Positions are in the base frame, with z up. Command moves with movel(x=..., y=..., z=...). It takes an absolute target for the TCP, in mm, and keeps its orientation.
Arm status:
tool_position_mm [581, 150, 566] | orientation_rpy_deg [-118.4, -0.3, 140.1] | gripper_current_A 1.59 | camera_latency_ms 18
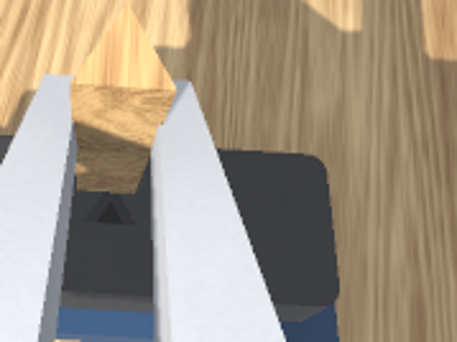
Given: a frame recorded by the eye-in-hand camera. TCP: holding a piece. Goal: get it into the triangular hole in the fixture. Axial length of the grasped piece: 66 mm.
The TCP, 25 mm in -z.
movel(x=581, y=150, z=541)
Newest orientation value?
[-118.4, -0.3, 140.1]
